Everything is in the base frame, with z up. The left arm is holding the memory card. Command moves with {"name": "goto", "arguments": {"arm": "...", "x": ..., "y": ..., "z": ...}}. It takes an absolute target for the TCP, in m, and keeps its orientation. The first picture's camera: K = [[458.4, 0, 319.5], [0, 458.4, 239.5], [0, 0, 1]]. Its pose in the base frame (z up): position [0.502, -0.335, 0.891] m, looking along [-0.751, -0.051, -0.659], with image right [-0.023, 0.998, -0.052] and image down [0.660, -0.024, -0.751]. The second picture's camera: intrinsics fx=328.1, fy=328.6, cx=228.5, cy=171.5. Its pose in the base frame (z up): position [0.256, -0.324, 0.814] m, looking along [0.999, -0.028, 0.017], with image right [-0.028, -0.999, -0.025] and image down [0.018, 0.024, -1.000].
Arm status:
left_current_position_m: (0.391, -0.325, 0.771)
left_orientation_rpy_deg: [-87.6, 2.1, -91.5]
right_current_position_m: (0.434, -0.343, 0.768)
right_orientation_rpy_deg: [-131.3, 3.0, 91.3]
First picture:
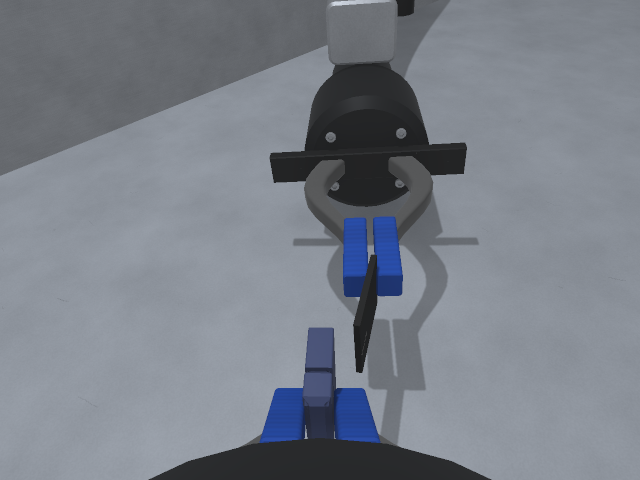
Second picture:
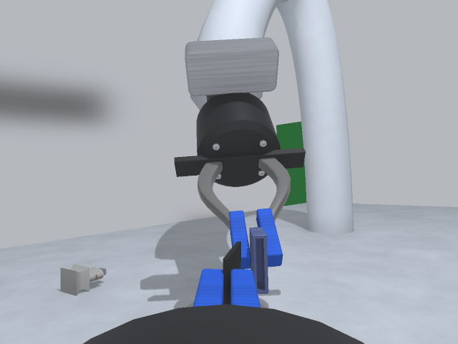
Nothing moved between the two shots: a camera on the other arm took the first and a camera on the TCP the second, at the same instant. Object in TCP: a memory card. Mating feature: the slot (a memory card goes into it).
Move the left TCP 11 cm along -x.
{"name": "goto", "arguments": {"arm": "left", "x": 0.281, "y": -0.325, "z": 0.771}}

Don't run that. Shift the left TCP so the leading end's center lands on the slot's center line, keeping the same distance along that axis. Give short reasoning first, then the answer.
Now at (0.391, -0.325, 0.771)
Move by (0.000, -0.011, 0.000)
x: 0.391 + 0.000 = 0.391
y: -0.325 - 0.011 = -0.336
z: 0.771 + 0.000 = 0.771
Final answer: {"name": "goto", "arguments": {"arm": "left", "x": 0.391, "y": -0.336, "z": 0.771}}

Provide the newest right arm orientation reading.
[-131.3, 3.0, 91.3]
